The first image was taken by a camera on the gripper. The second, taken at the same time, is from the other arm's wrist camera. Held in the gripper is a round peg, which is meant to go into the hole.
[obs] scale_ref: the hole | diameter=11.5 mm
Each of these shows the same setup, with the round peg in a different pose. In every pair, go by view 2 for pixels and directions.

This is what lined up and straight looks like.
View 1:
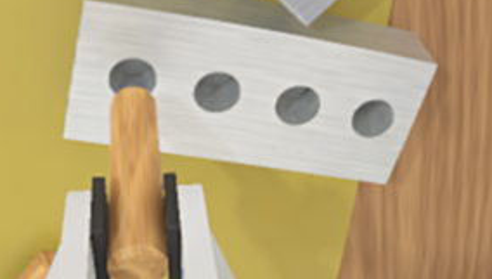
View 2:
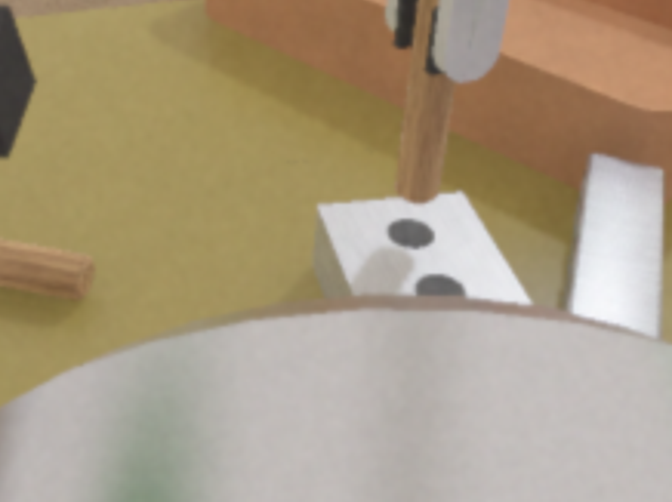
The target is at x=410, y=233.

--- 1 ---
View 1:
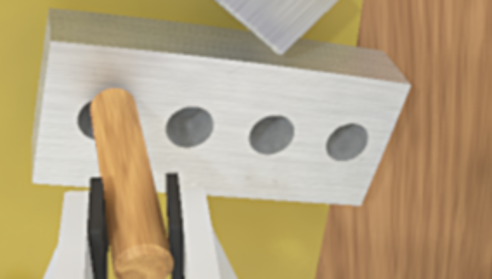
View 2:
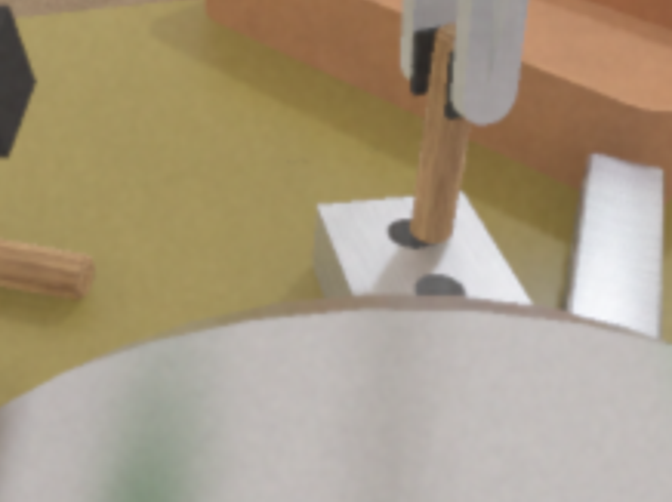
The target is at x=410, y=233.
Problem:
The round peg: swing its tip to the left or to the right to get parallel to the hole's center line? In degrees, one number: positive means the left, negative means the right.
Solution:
0
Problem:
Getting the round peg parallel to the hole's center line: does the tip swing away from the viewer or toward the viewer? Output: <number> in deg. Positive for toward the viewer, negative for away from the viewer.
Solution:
0

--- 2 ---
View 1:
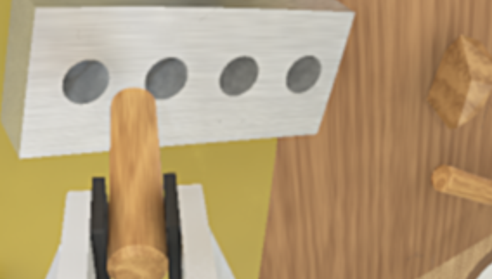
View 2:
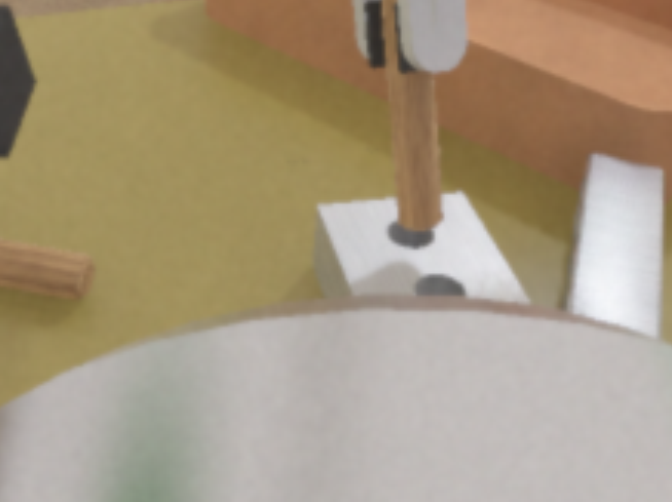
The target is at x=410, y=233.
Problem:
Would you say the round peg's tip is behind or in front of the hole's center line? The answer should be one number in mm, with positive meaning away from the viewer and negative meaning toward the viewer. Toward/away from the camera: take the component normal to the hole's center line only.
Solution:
-8.2
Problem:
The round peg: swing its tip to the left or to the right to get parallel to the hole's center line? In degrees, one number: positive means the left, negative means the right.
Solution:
+12
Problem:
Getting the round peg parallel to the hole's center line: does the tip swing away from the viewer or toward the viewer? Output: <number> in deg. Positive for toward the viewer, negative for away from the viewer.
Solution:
-19

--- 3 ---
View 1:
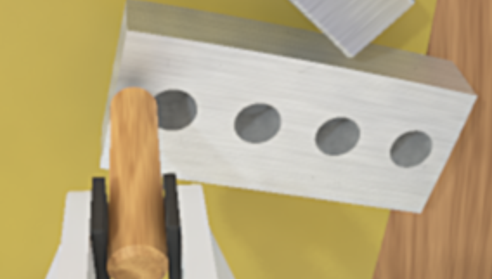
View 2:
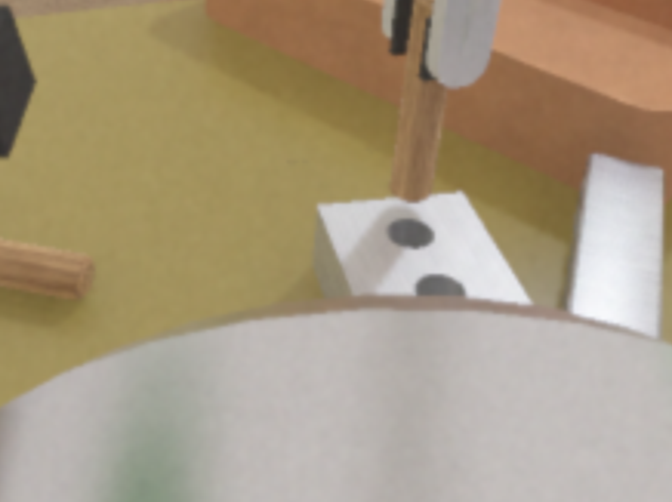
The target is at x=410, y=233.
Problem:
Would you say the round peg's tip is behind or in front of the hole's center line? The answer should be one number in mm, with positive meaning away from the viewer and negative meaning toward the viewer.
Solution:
+10.0
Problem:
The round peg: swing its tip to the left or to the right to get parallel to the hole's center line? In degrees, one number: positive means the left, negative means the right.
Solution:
0
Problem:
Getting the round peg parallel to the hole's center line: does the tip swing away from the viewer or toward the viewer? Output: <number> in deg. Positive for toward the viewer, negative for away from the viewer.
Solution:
0

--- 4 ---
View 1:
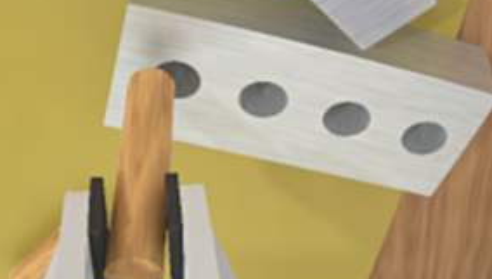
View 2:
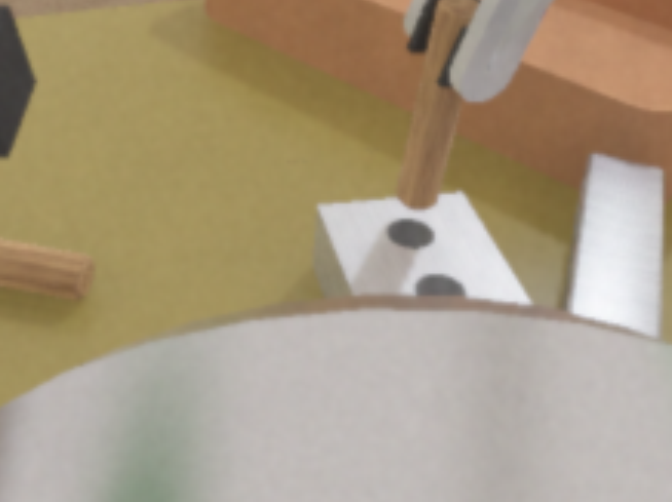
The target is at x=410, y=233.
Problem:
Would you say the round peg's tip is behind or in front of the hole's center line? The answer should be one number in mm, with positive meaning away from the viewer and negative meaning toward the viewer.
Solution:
+6.0
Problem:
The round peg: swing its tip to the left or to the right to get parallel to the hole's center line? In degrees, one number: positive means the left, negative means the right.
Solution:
-4
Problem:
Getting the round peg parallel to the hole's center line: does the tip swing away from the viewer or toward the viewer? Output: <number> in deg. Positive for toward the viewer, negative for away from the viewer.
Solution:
+1
